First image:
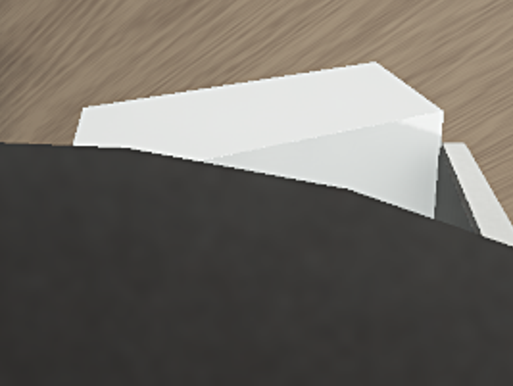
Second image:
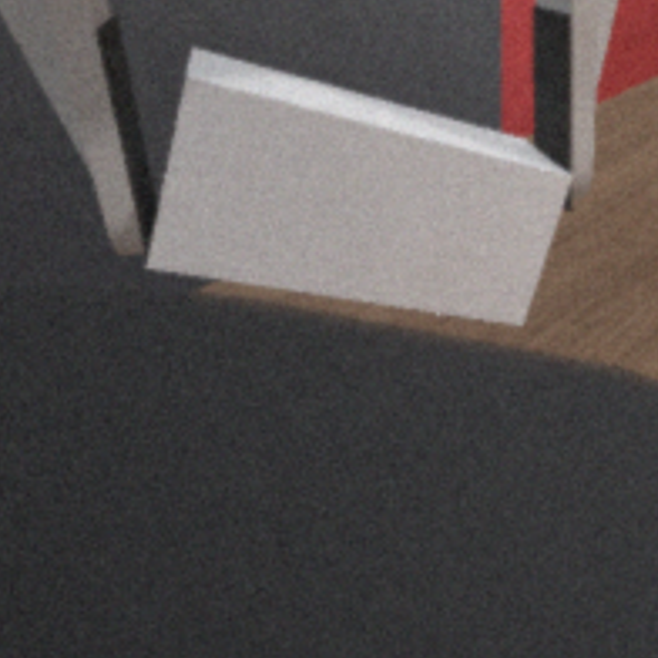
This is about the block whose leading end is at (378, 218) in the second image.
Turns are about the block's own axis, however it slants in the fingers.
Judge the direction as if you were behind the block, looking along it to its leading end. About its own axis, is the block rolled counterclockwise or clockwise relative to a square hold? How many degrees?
counterclockwise, 20°
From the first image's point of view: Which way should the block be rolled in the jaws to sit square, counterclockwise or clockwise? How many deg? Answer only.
clockwise, 20°
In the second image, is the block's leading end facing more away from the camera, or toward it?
toward
